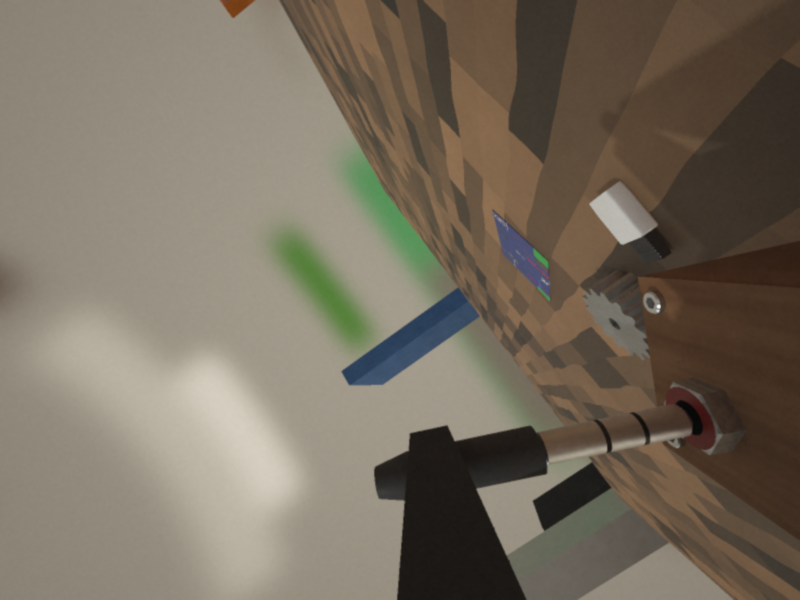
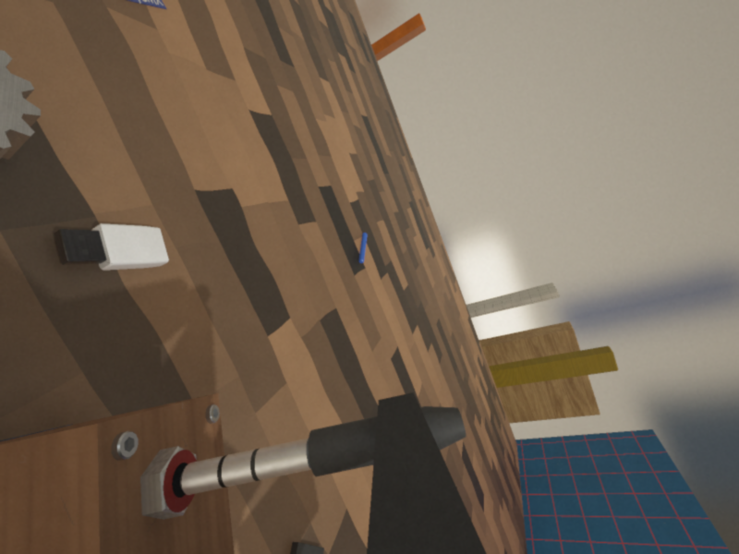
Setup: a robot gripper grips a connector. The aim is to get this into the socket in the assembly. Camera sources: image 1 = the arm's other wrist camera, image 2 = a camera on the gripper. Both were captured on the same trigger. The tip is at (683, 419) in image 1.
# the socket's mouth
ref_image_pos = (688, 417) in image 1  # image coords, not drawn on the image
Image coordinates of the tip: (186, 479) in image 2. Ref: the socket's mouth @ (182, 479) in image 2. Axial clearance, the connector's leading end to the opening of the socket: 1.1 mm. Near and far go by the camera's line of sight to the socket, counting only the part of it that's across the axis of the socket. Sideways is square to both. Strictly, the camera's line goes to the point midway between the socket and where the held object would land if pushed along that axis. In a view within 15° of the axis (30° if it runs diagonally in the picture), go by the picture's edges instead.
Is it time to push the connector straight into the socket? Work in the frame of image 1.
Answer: Yes. It's lined up and straight, so push it straight in.
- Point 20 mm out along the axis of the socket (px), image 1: (590, 437)
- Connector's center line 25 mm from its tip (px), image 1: (561, 444)
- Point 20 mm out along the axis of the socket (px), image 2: (266, 461)
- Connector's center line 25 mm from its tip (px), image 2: (293, 457)
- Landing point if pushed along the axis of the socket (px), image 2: (181, 480)
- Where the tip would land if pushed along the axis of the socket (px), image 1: (689, 417)
